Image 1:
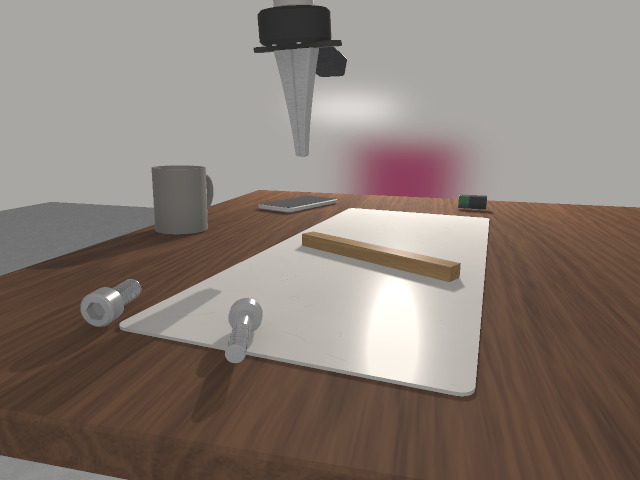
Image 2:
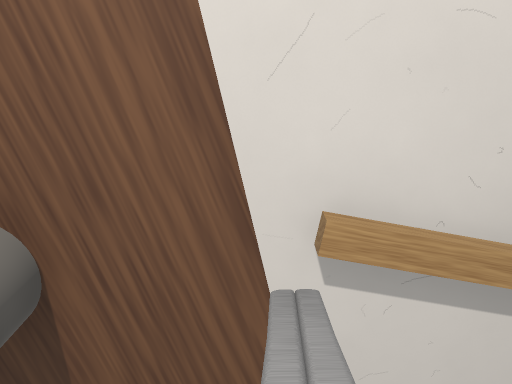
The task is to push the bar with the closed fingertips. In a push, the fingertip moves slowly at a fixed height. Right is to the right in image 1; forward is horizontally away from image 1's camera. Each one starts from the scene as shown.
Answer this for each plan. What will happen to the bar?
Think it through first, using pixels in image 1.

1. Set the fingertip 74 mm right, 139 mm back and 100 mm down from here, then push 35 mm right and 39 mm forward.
Center of mass: [371, 253]
Path: [369, 264] to [397, 255]
Looking along the push, its line passes 22 mm right of the center of mass.
Pushing on the right turns it counterclockwise.
Answer: It slides, and turns counterclockwise by about 20° (seen from above).

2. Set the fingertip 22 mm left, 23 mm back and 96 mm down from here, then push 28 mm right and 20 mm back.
Center of mass: [371, 253]
Path: [282, 234] to [305, 238]
The line of the push goes through the center of mass.
That leaves almost no lever to turn it.
Answer: It slides along with almost no turn.

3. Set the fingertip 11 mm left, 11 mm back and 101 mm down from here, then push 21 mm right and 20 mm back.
Center of mass: [371, 253]
Path: [292, 236] to [309, 240]
The line of the push goes through the center of mass.
That leaves almost no lever to turn it.
Answer: It slides along with almost no turn.
